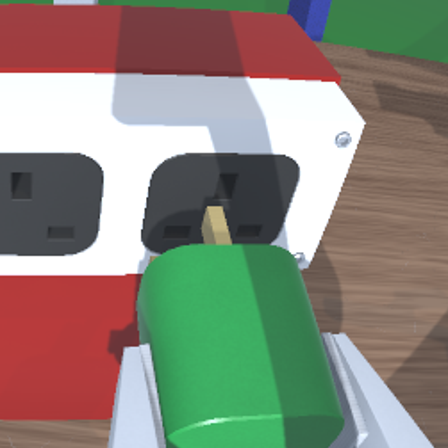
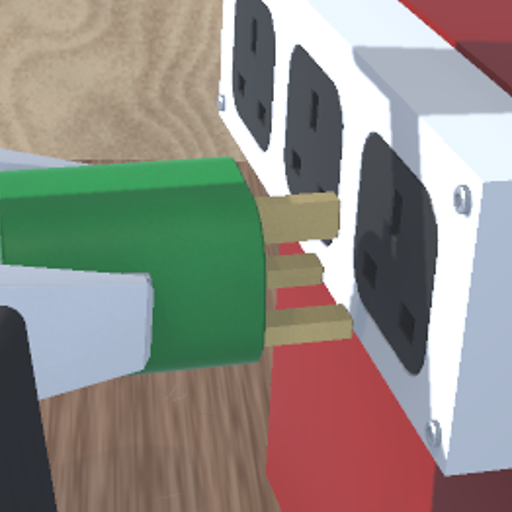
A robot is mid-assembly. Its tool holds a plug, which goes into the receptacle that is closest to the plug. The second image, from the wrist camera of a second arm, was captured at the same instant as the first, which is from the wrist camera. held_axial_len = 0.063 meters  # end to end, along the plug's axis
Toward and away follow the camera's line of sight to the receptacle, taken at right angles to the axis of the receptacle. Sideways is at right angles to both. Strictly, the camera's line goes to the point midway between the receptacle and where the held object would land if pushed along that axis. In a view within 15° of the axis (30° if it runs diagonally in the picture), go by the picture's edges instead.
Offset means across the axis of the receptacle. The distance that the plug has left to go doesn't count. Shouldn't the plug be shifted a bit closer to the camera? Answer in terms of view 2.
Yes
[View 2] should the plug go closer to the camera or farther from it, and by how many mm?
closer to the camera, 6.3 mm
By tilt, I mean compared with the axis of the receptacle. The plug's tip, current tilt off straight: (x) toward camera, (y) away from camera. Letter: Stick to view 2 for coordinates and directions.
x
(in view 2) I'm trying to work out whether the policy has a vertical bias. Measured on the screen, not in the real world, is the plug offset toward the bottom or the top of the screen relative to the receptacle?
Top
